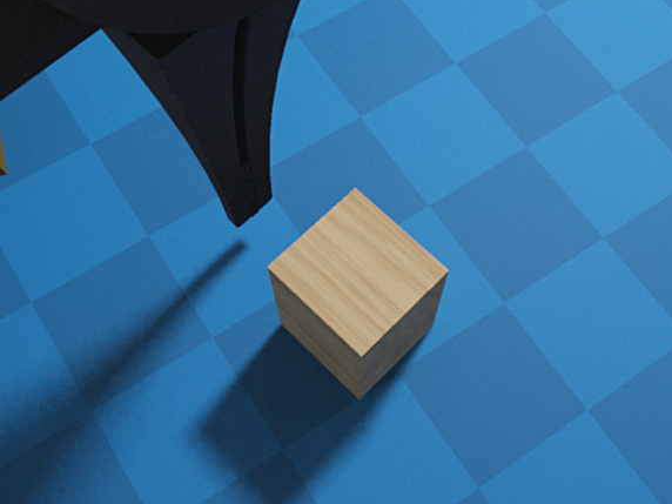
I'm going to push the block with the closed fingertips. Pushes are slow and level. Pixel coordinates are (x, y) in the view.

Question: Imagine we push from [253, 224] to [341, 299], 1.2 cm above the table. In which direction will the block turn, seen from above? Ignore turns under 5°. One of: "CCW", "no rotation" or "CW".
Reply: no rotation
